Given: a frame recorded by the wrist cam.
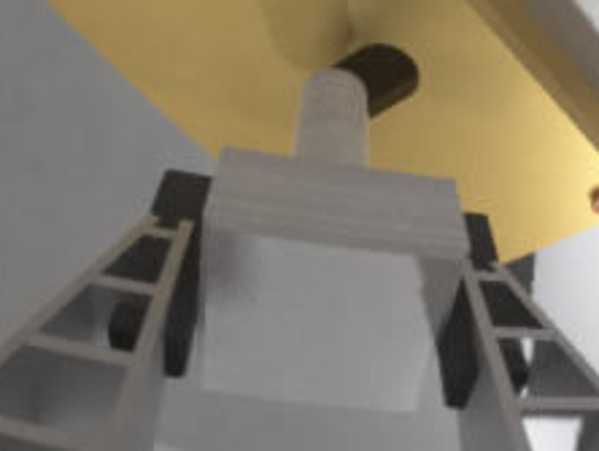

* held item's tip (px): [329, 122]
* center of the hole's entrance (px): [365, 85]
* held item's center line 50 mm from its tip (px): [320, 331]
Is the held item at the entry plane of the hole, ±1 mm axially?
no
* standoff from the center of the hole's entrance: 10.0 mm
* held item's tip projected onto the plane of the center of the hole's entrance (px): [343, 86]
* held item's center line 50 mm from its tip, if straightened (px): [233, 370]
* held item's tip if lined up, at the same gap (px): [352, 120]
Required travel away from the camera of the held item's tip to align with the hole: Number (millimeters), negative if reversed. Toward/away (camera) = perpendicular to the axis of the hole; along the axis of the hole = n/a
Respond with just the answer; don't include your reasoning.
-2.3
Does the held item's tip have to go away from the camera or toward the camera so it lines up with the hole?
toward
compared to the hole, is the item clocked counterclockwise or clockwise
counterclockwise
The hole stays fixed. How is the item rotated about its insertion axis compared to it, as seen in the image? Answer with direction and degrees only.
counterclockwise 37.6 degrees
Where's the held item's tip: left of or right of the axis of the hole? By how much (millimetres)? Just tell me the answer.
left, 3.7 mm
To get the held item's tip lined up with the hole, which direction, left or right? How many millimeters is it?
right, 3.7 mm
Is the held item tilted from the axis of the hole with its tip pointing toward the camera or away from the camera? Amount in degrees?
away, 15.7°
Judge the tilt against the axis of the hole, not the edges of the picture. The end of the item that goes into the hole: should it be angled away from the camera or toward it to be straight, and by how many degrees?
Toward the camera, 15.7°
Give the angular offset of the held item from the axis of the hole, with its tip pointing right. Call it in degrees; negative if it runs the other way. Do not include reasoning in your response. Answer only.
-9.3
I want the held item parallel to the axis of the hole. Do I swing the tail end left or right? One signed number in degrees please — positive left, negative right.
9.3
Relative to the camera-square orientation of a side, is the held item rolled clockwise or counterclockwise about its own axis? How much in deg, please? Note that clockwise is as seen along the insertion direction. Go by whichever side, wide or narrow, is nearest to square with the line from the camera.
clockwise, 6.1°
